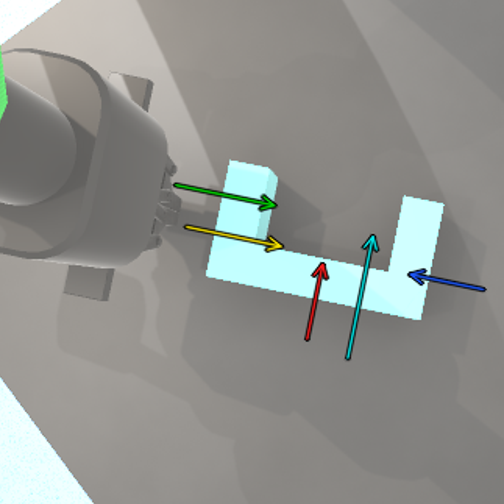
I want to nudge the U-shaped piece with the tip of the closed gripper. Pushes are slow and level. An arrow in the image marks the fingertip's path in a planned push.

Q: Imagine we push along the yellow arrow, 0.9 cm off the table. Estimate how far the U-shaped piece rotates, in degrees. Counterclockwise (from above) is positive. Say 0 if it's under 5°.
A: 0
